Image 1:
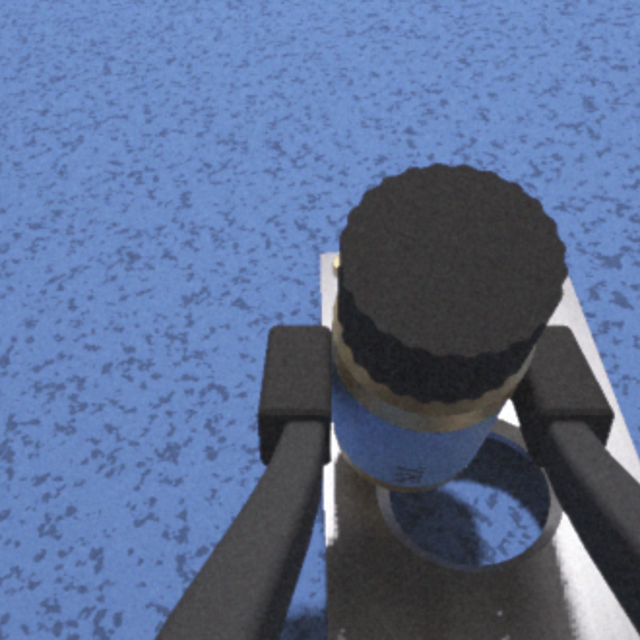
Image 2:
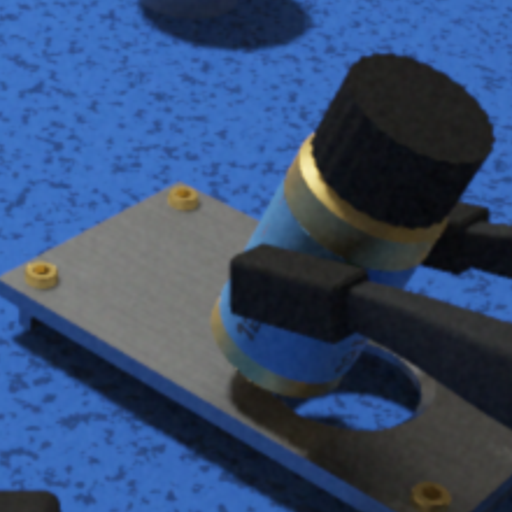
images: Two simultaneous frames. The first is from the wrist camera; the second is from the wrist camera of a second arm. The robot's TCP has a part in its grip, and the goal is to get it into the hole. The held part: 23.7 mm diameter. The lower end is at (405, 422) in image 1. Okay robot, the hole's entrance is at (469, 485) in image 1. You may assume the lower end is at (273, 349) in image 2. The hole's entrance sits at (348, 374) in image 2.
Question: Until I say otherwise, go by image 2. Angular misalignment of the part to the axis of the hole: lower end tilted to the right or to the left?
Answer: Left
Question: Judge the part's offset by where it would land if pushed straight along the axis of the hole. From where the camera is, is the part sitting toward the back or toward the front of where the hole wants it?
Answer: front
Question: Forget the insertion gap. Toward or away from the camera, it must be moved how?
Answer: Away from the camera
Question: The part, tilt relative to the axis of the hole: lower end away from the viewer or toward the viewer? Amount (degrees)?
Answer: 5° away
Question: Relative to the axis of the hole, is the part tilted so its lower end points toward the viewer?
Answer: No
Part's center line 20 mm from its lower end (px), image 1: (419, 373)
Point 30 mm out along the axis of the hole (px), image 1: (481, 354)
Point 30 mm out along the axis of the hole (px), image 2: (381, 214)
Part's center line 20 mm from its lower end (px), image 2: (328, 260)
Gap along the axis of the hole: 4.6 mm
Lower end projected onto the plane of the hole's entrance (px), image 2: (270, 372)
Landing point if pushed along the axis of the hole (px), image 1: (405, 439)
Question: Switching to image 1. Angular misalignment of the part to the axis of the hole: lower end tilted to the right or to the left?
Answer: Left
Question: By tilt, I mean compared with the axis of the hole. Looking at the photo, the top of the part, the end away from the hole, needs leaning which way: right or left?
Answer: left
